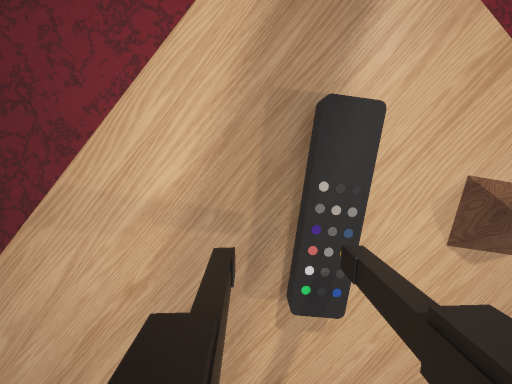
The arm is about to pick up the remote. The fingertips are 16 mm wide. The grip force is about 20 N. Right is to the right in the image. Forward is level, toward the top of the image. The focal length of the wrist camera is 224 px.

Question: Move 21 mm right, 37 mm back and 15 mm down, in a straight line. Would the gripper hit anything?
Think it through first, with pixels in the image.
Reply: Path of the gripper's tip: (288, 257) to (312, 295)
Height above the table: 36 mm to 21 mm
Nothing is in the way.
Answer: No

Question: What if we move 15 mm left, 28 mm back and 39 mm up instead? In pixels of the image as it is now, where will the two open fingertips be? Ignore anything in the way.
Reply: (201, 348) and (340, 344)

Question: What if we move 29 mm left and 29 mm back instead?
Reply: (192, 300) and (296, 298)
